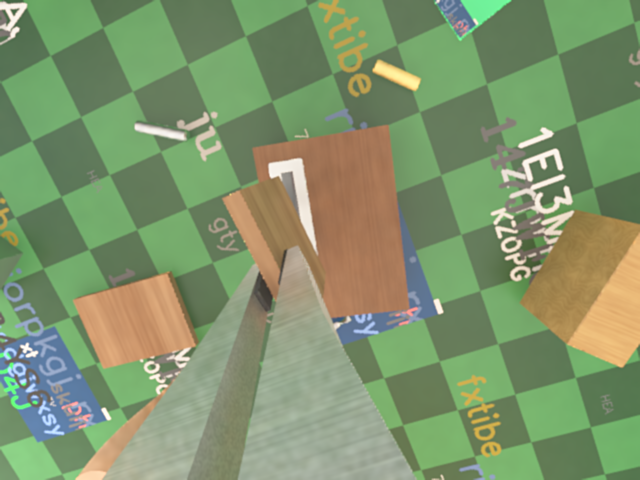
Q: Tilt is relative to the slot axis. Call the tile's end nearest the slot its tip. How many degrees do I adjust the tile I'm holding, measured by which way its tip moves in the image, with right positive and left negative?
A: 2°

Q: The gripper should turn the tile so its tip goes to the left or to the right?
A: So the tip goes to the right.

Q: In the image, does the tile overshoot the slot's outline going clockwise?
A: No.

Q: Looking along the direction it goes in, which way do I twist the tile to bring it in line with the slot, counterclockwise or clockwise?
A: Twist it 16° clockwise.

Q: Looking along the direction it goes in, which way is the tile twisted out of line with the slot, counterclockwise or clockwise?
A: It's twisted 16° counterclockwise out of line.

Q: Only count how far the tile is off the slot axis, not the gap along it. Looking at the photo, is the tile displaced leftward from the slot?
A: No

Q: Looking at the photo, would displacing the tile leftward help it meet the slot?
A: Yes

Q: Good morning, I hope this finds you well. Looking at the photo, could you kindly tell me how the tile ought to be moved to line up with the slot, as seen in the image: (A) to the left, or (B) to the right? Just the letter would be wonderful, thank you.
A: A
